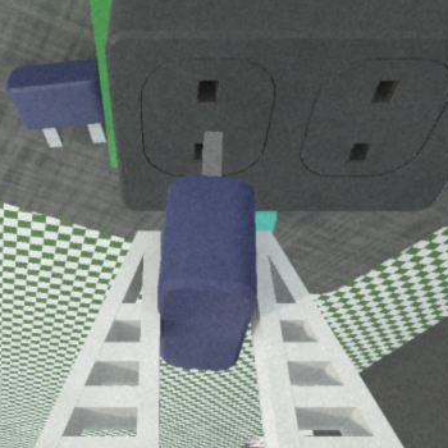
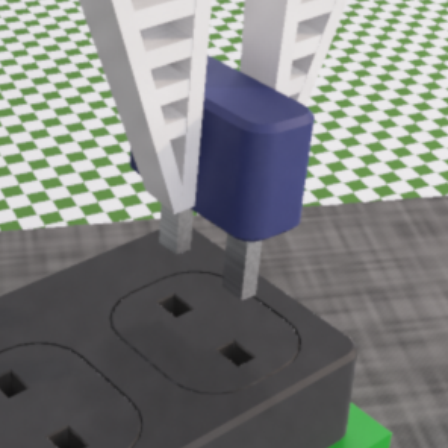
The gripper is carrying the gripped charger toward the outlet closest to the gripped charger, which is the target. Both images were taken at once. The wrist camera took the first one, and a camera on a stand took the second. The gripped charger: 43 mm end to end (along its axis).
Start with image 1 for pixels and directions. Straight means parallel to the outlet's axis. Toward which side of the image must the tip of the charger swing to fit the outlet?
Left
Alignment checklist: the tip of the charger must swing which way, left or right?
left
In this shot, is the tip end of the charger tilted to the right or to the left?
It's tilted to the right.
